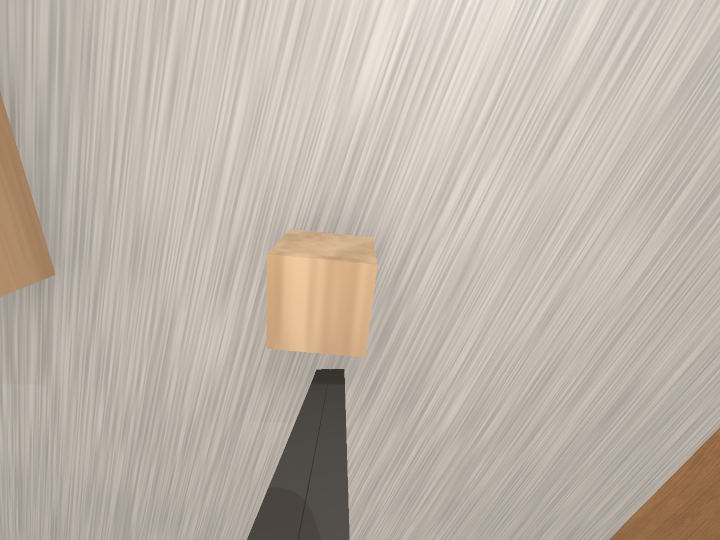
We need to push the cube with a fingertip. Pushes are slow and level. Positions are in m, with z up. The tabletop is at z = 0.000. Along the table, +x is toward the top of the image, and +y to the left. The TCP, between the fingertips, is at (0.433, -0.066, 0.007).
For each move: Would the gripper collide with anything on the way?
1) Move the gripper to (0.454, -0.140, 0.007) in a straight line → No
